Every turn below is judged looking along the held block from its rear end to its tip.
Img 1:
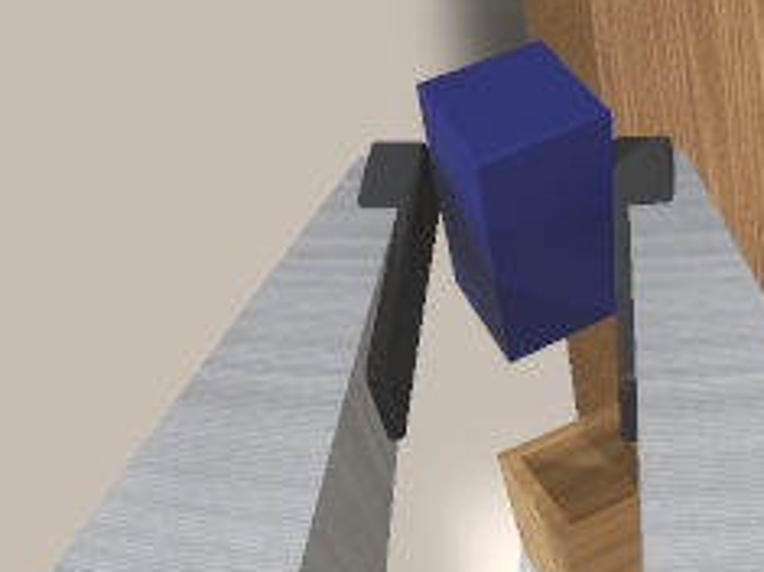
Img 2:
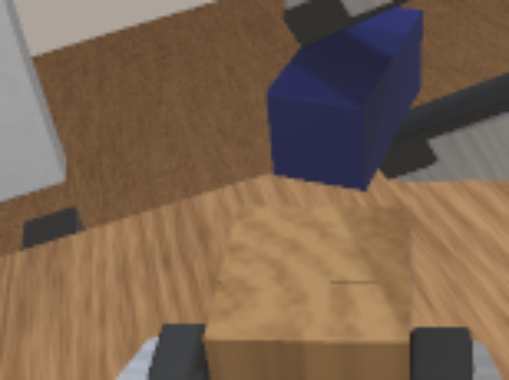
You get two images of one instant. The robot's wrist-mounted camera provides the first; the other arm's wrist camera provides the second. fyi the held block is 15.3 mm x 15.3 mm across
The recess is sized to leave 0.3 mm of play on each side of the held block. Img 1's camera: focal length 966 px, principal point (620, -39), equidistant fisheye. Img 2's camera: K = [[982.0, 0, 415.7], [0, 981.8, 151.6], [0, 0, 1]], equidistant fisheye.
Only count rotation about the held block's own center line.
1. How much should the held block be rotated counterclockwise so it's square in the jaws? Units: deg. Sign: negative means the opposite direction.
-31
